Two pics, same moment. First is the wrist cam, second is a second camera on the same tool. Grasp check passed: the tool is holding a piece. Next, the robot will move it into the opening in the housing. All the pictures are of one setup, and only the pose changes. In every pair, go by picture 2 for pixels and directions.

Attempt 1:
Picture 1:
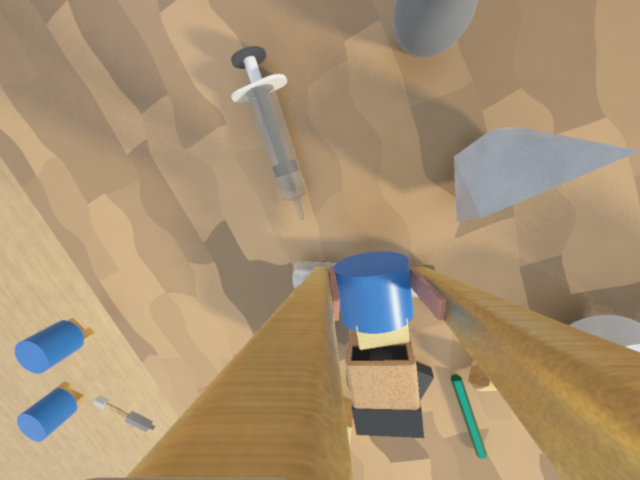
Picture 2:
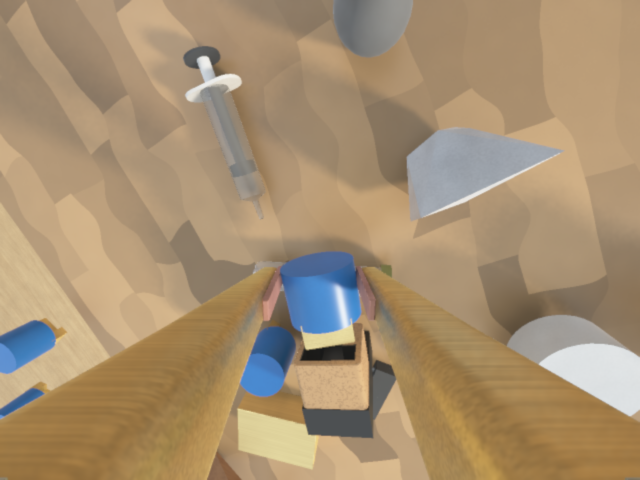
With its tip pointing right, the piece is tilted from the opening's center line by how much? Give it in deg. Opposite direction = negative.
0
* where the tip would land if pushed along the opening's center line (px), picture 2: (332, 345)
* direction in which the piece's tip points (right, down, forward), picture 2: [0.17, 0.95, 0.26]
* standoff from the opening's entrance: 7.7 mm

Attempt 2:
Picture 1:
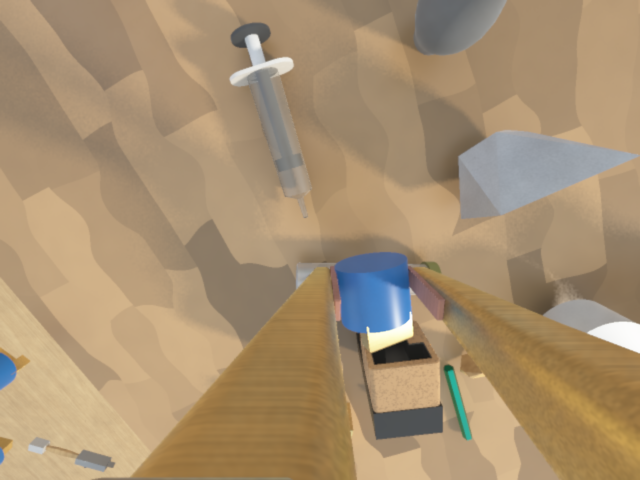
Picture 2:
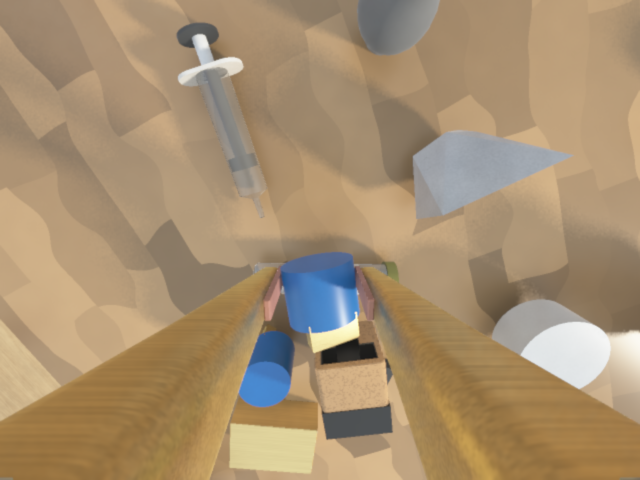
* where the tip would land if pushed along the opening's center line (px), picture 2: (330, 348)
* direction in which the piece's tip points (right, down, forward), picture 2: [0.14, 0.97, 0.18]
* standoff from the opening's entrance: 8.1 mm

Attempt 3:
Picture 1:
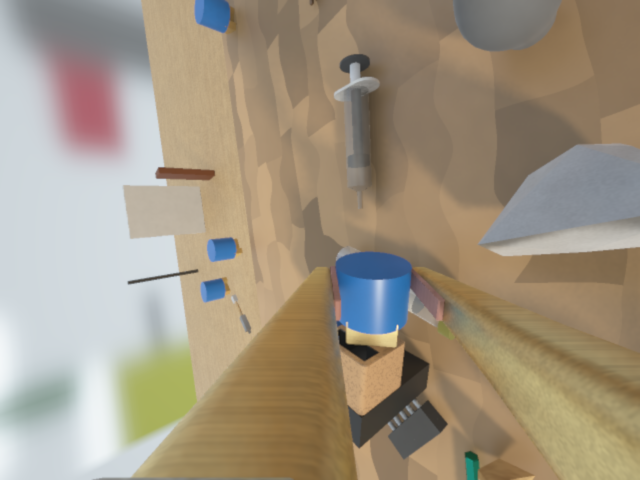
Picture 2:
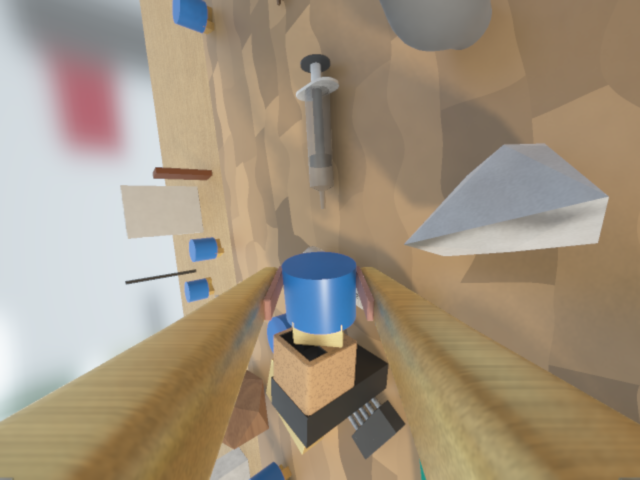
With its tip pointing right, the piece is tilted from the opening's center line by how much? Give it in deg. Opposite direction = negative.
4
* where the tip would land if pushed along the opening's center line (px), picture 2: (321, 341)
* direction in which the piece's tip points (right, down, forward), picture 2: [0.04, 0.94, 0.34]
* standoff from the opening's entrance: 6.1 mm

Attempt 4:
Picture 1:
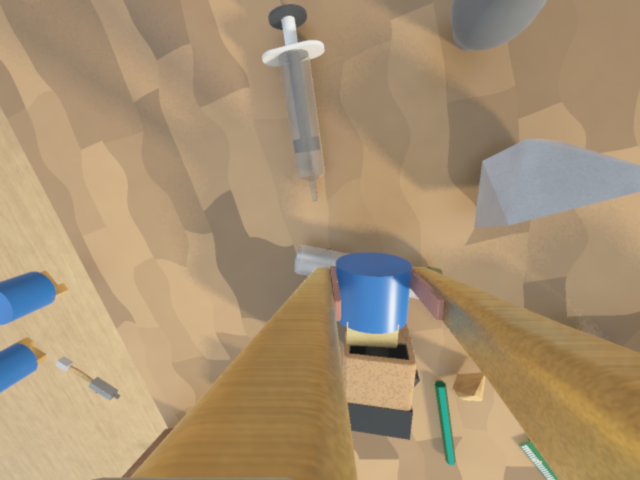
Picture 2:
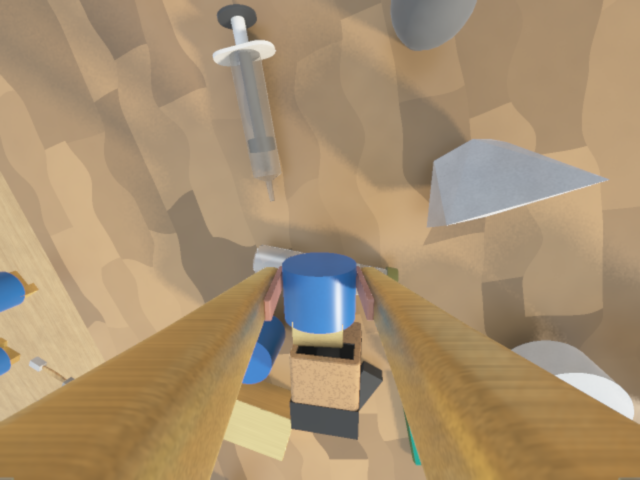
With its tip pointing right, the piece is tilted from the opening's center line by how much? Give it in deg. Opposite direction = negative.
0
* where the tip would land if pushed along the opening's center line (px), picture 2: (320, 336)
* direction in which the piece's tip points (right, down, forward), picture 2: [0.01, 0.96, 0.29]
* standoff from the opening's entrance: 2.7 mm

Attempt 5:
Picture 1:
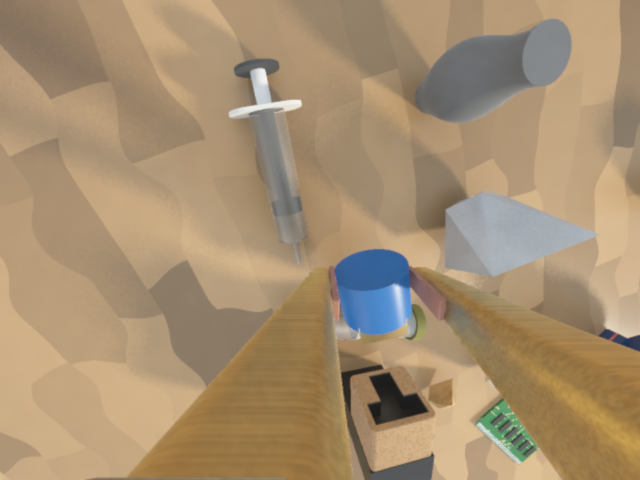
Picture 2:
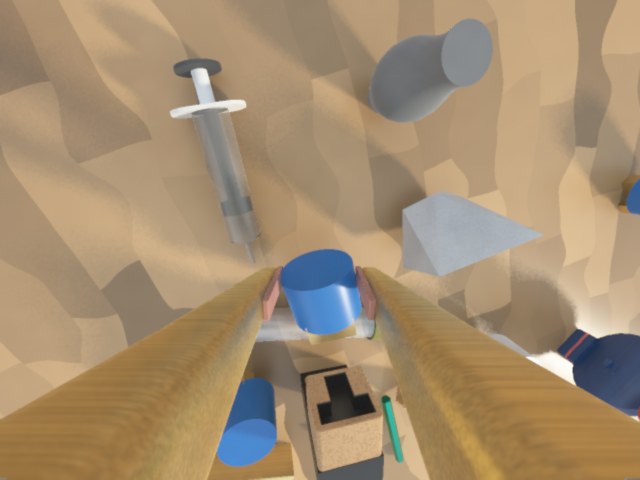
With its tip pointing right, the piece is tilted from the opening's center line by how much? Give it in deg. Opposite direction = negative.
10
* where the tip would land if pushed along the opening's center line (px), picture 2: (333, 371)
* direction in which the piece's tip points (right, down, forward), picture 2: [0.22, 0.84, 0.50]
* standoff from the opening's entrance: 30.3 mm

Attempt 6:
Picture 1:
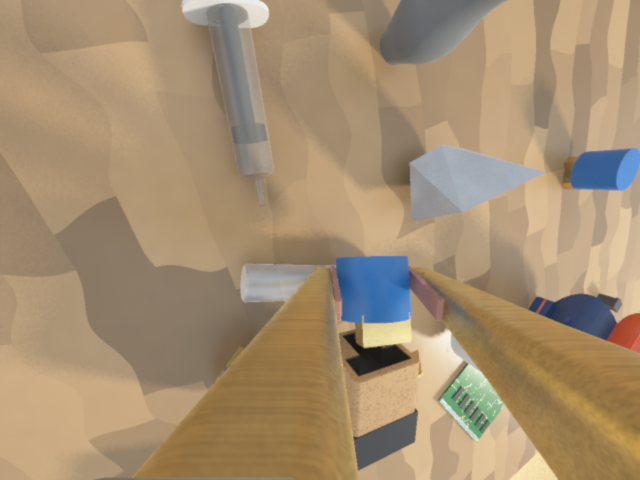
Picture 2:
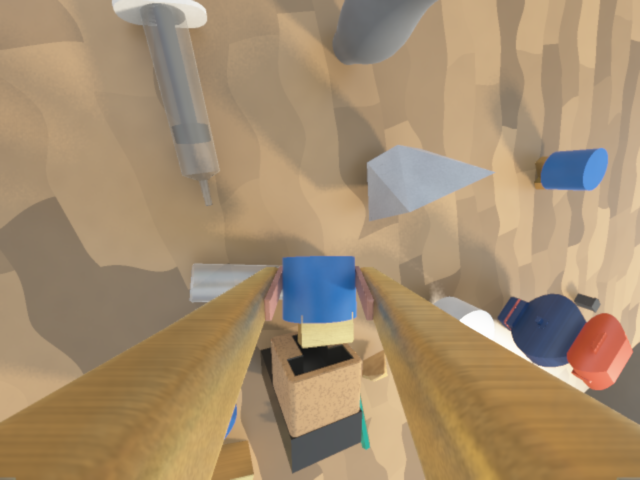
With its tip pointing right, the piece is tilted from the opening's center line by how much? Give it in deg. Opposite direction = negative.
1
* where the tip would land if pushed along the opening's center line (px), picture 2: (320, 346)
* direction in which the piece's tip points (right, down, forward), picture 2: [0.02, 0.99, -0.10]
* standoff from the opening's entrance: 3.8 mm
